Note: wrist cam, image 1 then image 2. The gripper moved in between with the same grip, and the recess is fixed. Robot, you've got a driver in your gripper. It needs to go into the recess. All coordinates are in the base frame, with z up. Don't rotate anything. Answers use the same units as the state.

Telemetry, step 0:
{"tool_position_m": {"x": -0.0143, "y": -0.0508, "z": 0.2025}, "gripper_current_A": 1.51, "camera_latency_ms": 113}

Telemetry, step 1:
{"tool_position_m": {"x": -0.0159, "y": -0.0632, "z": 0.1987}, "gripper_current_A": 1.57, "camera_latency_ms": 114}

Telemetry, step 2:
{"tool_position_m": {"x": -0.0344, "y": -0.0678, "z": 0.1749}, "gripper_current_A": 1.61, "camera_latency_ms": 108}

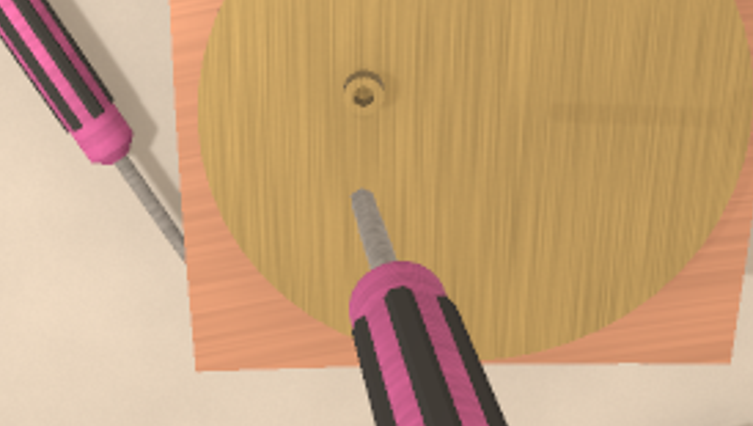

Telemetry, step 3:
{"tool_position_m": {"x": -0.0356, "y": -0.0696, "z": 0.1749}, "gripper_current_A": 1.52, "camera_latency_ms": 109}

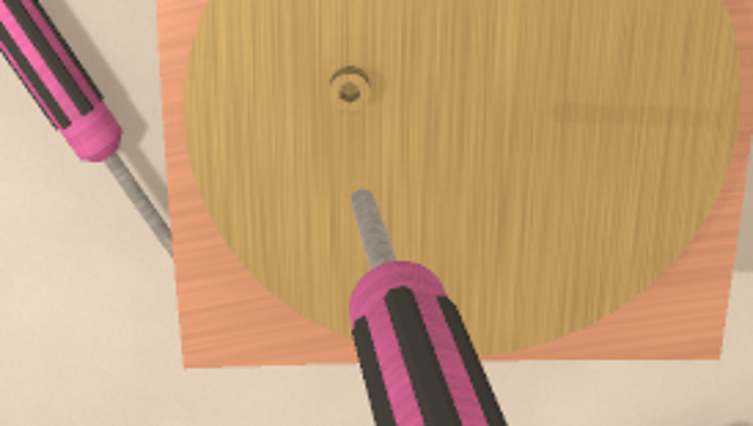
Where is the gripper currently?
{"x": -0.0356, "y": -0.0696, "z": 0.1749}
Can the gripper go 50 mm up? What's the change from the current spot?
{"x": 0.0000, "y": 0.0000, "z": 0.0500}
